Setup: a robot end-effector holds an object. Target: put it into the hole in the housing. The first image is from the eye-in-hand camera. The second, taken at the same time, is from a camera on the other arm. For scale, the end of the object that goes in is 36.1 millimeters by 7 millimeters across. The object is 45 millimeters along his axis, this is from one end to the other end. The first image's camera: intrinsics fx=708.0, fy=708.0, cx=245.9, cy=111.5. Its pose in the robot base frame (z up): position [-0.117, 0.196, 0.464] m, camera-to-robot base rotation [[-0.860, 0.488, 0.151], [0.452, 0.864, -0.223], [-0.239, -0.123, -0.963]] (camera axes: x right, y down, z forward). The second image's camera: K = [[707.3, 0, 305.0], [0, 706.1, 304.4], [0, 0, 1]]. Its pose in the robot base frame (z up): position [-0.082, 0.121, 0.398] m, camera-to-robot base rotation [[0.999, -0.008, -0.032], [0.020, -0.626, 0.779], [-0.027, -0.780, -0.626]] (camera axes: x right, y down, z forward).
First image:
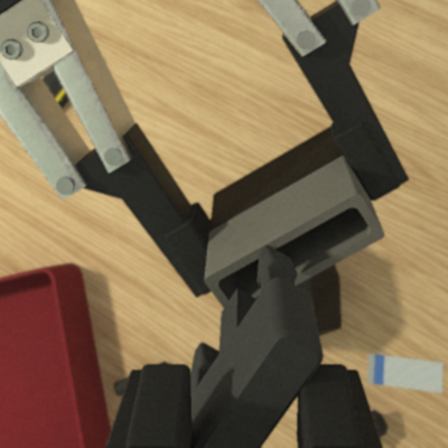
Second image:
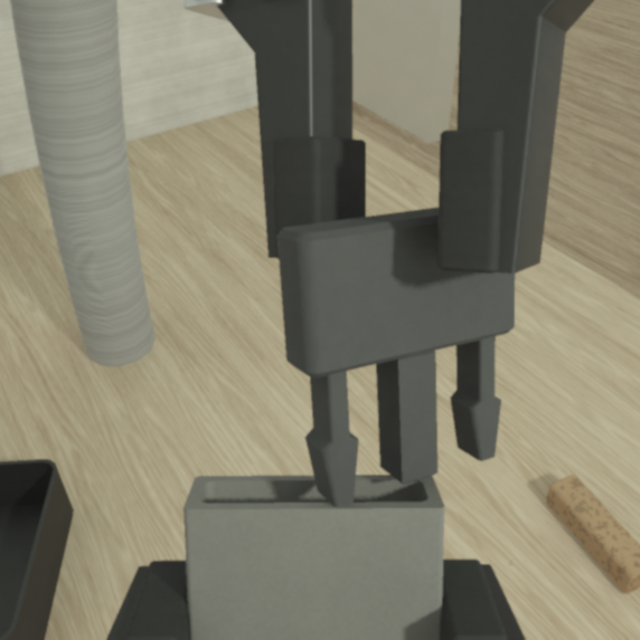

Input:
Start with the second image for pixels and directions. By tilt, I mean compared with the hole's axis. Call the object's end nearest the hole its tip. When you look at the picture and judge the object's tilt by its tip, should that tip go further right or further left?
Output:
The tip should go further left.
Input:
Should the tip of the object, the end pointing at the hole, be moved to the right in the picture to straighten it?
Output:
No
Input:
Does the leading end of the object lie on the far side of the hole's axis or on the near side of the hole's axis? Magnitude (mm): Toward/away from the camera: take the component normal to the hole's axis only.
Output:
far side, 5 mm
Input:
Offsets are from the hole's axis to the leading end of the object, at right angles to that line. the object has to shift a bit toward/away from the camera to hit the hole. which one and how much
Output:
toward, 5 mm
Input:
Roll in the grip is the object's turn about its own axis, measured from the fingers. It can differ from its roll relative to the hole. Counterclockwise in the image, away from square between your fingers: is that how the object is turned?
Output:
No
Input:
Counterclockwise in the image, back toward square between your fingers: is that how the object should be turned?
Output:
Yes
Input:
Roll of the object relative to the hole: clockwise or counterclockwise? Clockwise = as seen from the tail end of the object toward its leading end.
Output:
counterclockwise
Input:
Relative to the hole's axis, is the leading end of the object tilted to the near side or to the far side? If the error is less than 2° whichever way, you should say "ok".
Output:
far side
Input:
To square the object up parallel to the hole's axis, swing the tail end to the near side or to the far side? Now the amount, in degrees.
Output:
far side, 5°
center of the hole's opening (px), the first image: [293, 258]
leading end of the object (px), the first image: [242, 306]
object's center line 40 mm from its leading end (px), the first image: [242, 414]
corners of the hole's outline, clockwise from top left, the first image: [215, 282], [355, 204], [373, 233], [235, 309]
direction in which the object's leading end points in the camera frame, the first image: [-0.01, -0.21, 0.98]
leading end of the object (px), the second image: [408, 472]
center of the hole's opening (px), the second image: [313, 491]
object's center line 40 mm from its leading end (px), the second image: [401, 244]
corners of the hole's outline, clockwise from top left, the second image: [205, 480], [421, 479], [429, 501], [198, 503]
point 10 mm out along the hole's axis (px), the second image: [313, 434]
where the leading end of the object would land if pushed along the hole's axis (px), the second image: [408, 481]
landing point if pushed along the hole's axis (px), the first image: [242, 302]
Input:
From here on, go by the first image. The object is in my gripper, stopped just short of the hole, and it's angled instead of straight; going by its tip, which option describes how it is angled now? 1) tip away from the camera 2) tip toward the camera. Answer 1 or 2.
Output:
1
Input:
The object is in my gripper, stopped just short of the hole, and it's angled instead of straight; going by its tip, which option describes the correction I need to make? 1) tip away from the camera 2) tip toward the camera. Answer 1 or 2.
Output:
2
